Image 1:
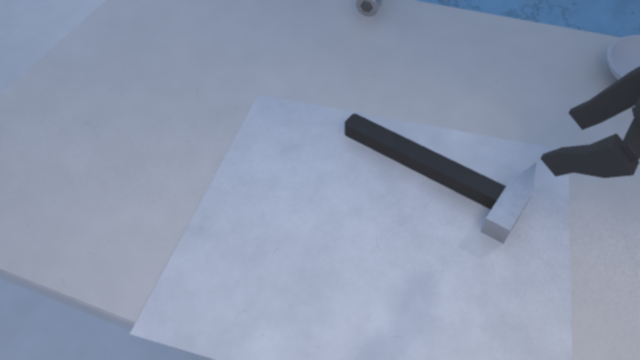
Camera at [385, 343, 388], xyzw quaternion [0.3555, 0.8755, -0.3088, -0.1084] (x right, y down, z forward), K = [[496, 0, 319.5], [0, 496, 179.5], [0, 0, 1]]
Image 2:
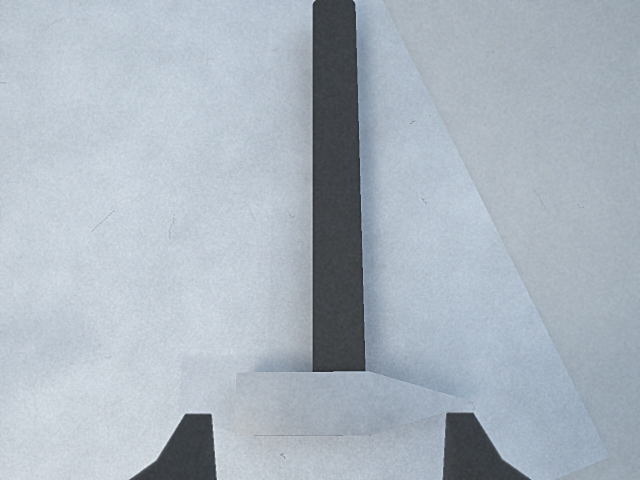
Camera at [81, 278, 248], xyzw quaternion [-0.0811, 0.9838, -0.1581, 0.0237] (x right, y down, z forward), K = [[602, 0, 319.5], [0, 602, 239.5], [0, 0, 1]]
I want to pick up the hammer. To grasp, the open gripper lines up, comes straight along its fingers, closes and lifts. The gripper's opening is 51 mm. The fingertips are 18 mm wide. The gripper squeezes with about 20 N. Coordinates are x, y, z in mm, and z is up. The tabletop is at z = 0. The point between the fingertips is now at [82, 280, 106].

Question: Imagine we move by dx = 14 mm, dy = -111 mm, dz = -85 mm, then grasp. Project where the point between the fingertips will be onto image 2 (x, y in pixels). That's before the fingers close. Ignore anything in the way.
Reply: [339, 159]

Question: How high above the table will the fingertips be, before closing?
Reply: 22 mm

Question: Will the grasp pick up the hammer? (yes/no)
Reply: no
